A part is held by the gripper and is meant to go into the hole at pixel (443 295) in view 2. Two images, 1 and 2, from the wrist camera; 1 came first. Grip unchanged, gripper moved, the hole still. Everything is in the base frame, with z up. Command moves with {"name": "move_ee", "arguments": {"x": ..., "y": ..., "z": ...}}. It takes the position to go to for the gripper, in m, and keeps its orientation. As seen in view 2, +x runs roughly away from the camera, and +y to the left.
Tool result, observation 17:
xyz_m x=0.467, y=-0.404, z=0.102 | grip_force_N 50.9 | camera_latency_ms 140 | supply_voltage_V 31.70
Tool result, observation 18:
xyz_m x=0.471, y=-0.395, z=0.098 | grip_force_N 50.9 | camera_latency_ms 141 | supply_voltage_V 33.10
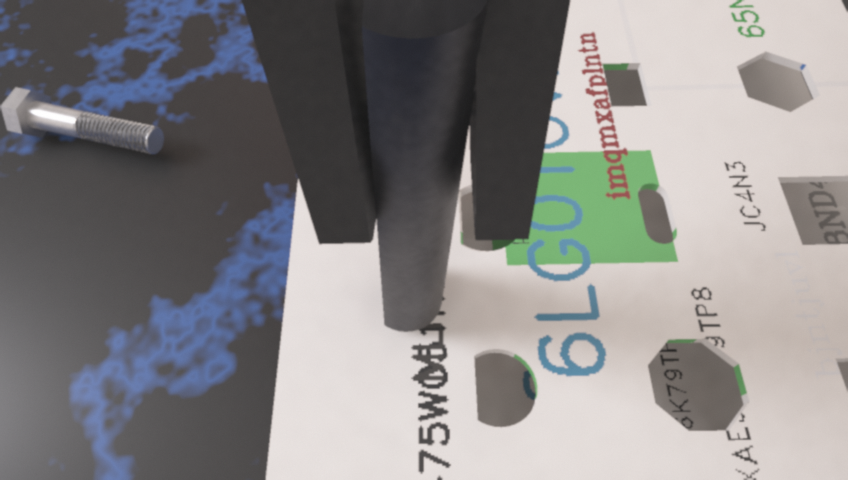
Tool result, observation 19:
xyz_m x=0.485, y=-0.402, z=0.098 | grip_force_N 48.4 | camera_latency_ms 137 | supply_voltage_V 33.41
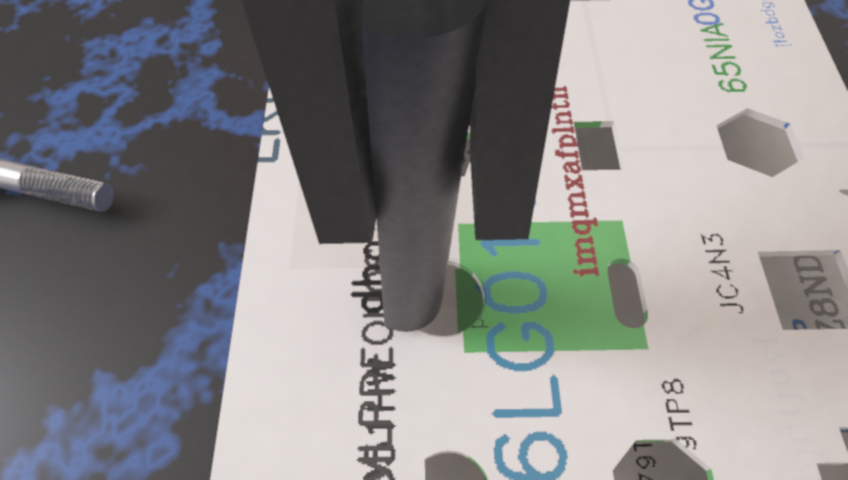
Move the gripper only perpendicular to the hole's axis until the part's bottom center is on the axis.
{"name": "move_ee", "arguments": {"x": 0.485, "y": -0.408, "z": 0.098}}
